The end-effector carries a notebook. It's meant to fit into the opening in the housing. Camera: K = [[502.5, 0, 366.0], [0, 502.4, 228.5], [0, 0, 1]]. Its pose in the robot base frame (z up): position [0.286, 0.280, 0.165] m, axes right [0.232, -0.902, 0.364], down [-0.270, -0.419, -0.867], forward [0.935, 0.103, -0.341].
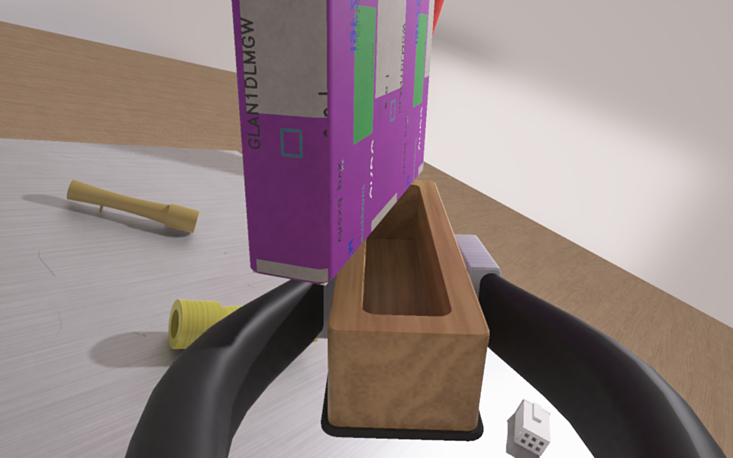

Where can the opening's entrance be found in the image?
(398, 230)

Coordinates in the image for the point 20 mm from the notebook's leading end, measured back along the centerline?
(360, 132)

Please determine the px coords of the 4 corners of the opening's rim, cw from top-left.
(368, 183), (419, 184), (453, 317), (361, 314)

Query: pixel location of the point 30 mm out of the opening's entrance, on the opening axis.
(404, 121)

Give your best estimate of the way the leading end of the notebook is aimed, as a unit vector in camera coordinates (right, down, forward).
[-0.02, 0.93, 0.38]

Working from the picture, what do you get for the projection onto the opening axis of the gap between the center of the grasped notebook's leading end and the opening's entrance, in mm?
8

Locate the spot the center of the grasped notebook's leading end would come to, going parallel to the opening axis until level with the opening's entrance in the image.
(358, 234)

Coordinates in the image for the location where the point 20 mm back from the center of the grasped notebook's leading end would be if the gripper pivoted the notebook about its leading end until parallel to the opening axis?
(360, 132)

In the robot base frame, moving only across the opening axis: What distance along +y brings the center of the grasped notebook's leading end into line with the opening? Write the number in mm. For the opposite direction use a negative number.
-9

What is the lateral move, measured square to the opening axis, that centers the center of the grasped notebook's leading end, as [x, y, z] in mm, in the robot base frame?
[5.9, -9.1, 3.8]

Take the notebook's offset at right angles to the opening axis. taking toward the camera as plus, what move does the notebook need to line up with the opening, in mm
-4 mm

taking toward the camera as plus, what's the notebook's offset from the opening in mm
+4 mm

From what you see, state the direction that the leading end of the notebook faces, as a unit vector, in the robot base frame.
[0.10, -0.33, -0.94]

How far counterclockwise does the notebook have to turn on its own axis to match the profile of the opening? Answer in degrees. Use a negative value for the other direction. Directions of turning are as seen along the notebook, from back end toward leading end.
17

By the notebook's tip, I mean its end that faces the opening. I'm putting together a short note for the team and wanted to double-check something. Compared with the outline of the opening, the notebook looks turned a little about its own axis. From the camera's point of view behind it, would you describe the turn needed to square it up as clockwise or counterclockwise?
Counterclockwise
